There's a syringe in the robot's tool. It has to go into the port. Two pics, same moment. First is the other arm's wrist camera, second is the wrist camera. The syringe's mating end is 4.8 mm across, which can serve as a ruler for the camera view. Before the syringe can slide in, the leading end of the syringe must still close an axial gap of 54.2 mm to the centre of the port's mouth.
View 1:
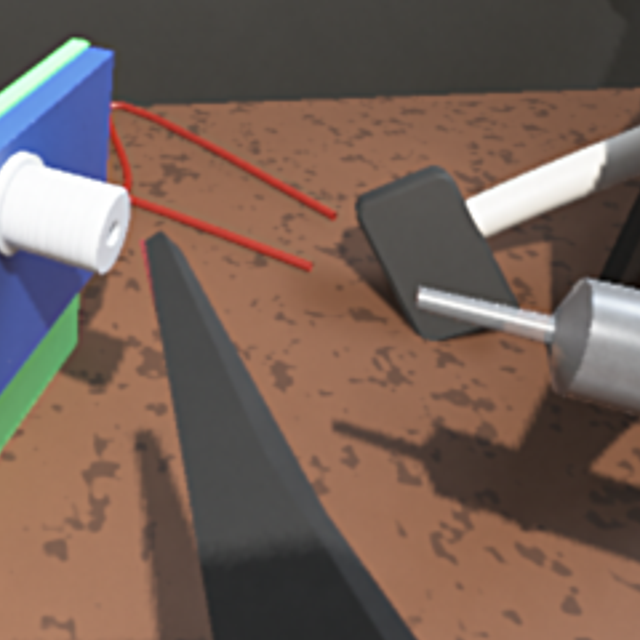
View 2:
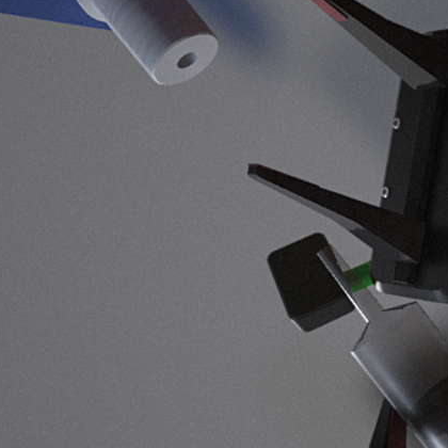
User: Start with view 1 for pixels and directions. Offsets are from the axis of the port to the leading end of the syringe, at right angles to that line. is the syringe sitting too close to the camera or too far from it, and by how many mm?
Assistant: too far from the camera, 5.1 mm
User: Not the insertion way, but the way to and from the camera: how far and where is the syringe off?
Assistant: 5.1 mm too far from the camera
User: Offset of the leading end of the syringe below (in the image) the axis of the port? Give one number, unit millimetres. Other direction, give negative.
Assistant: -3.9
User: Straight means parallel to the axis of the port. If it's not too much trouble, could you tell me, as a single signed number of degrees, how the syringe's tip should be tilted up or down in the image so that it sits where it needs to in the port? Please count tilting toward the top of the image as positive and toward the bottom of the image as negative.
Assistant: +2.0°
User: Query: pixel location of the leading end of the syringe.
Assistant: (417, 297)
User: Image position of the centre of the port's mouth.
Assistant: (113, 232)
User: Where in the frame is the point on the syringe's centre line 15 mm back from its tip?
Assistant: (516, 322)
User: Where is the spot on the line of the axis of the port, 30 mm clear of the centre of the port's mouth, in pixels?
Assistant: (267, 277)
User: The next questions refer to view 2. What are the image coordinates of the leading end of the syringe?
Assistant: (324, 248)
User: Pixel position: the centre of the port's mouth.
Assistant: (187, 60)
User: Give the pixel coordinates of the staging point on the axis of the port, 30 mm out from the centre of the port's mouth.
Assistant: (271, 162)
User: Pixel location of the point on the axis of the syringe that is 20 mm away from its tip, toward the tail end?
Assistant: (377, 317)
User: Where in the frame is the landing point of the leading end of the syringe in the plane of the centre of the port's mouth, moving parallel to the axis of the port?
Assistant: (167, 58)
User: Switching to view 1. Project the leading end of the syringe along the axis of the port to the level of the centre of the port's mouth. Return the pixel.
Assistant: (126, 215)
